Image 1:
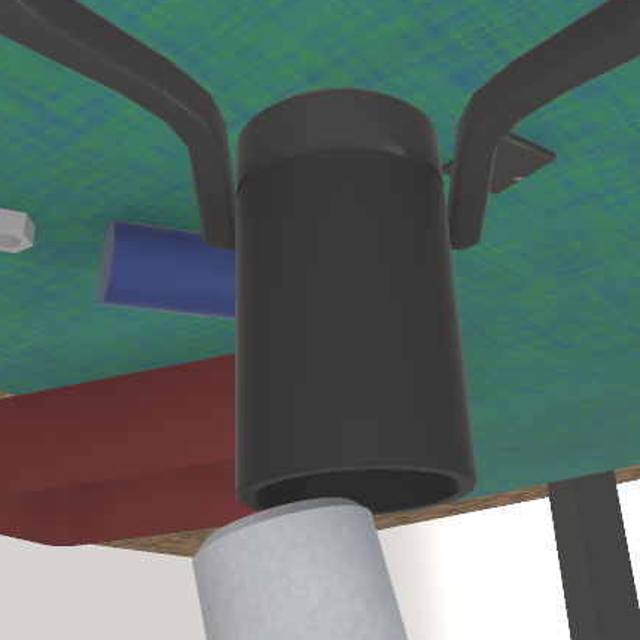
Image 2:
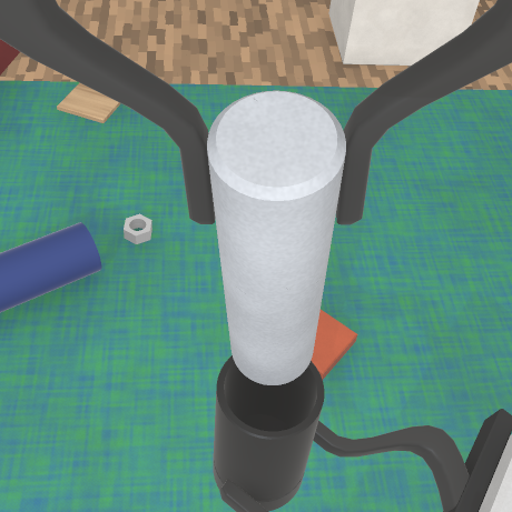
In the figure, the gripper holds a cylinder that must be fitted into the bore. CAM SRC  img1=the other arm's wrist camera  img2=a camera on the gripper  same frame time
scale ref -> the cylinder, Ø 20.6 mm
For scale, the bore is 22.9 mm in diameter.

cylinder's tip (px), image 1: x=280, y=527
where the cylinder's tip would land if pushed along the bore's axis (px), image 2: x=271, y=351
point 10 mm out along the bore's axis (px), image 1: x=362, y=591
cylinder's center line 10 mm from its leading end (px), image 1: x=302, y=618
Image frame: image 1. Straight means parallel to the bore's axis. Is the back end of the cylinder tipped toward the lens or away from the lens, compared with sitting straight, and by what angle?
Toward the lens, 3°
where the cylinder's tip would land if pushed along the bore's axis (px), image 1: x=280, y=508
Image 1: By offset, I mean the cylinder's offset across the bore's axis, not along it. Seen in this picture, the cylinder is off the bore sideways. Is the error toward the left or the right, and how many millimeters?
Toward the left, 8.6 mm
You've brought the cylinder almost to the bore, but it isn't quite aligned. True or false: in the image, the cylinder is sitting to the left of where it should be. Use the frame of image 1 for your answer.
True
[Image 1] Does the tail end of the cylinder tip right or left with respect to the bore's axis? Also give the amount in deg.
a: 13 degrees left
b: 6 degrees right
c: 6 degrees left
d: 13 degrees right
d
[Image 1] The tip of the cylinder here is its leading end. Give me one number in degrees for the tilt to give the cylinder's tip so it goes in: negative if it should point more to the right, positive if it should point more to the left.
-13°
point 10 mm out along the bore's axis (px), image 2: x=274, y=365
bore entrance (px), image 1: x=356, y=494
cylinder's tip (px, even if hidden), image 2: x=272, y=347
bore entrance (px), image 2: x=270, y=387
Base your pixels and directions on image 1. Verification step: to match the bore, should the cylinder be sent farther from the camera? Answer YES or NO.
NO
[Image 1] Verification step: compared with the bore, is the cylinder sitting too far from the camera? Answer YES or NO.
YES
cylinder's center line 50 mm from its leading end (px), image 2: x=274, y=251
